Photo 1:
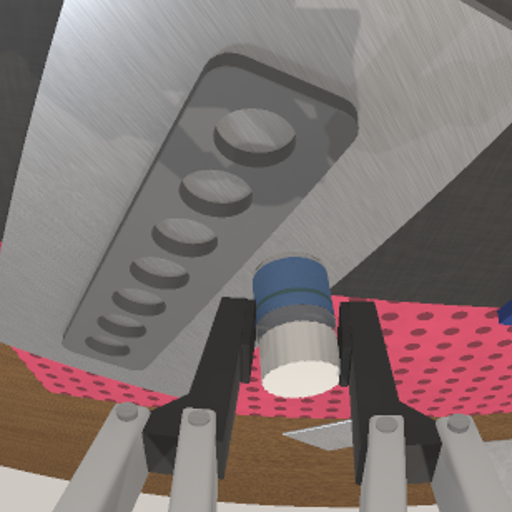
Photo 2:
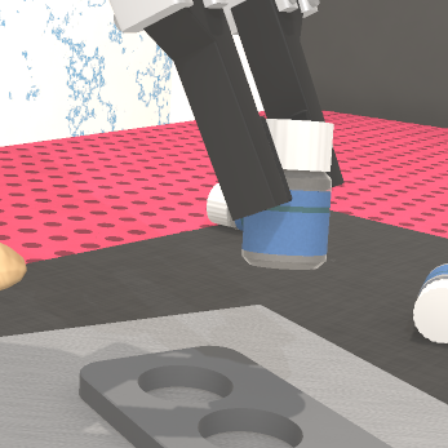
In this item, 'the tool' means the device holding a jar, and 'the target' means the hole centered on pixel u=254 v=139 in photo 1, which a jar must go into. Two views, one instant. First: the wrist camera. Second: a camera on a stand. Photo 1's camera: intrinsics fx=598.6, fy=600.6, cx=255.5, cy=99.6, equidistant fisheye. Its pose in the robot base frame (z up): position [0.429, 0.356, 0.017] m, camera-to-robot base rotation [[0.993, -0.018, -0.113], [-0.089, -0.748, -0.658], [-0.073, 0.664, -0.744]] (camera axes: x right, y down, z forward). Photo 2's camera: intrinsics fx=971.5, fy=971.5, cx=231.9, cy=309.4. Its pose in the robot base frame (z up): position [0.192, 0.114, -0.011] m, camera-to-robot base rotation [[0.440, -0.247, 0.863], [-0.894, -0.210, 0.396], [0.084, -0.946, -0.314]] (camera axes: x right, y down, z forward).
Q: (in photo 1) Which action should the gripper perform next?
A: Swing the jar's rear end 7° left and 7° to the far side, pivoting on its leading end. Move the jar 13 mm left and 19 mm to the near side. Then slide it straight in.
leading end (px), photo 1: [289, 270]
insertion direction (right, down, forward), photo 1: [0.07, -0.66, 0.74]
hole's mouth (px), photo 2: [185, 383]
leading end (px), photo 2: [283, 265]
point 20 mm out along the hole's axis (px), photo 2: [190, 313]
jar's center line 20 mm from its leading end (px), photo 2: [288, 188]
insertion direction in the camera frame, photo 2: [-0.08, 0.95, 0.31]
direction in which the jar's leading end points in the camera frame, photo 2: [-0.06, 0.99, 0.15]
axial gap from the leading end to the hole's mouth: 35 mm
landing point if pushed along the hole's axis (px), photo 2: [270, 388]
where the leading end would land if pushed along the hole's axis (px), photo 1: [292, 182]
